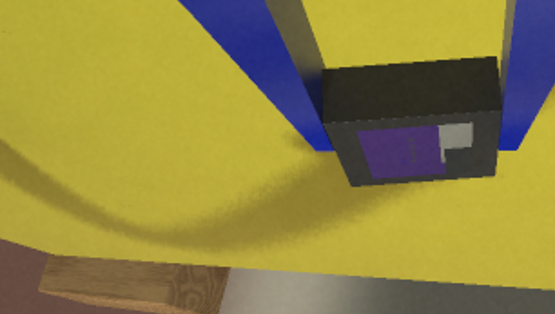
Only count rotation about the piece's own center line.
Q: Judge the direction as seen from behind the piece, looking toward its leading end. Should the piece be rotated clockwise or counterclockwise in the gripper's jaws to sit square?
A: clockwise
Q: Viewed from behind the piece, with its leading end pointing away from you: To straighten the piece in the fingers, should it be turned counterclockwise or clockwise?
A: clockwise
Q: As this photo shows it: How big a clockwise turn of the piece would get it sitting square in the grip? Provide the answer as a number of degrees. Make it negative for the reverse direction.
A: 4.3
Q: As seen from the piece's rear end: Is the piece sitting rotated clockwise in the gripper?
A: no
